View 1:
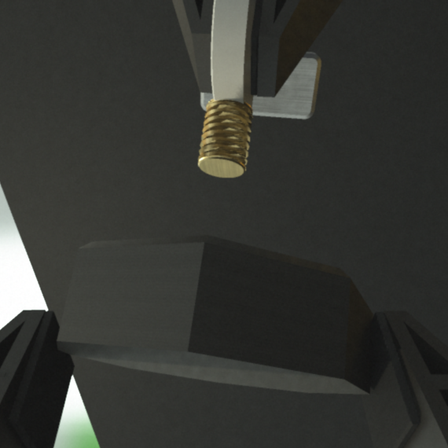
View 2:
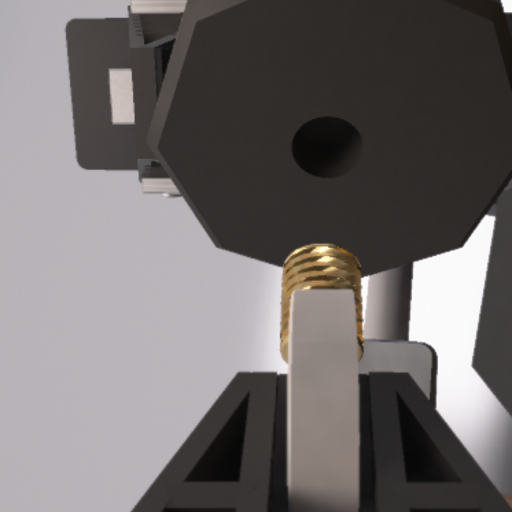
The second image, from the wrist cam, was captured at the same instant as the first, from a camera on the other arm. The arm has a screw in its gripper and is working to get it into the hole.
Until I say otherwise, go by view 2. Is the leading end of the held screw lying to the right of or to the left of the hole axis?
Left
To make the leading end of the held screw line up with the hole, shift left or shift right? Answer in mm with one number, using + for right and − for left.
0.8
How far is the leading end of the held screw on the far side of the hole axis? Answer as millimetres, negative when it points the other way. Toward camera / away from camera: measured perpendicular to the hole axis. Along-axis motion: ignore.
1.8
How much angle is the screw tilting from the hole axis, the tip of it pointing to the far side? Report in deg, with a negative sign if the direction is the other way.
-6
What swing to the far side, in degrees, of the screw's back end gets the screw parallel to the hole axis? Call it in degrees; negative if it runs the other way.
-6
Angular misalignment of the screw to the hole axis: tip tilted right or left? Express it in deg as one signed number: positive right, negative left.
0
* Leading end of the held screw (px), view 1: (221, 168)
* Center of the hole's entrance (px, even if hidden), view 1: (209, 286)
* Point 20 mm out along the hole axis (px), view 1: (223, 192)
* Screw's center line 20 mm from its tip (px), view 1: (234, 78)
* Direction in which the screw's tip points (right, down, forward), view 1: [-0.14, 0.98, -0.15]
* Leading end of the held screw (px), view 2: (321, 268)
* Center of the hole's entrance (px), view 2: (327, 148)
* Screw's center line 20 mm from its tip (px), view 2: (322, 404)
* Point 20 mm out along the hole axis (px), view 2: (327, 236)
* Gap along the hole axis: 24.2 mm
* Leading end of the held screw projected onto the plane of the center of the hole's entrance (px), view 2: (321, 158)
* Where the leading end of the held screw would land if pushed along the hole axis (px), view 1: (204, 283)
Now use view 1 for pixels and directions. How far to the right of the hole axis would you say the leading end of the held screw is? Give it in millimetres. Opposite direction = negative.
-1.0
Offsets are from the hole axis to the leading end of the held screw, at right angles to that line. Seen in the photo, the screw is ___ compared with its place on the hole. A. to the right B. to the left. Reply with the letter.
B
